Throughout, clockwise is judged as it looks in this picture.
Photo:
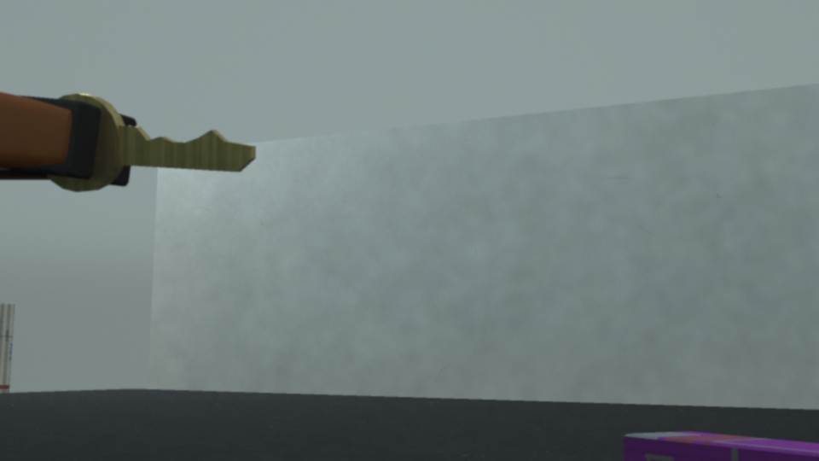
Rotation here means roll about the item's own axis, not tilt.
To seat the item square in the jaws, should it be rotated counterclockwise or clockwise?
Clockwise
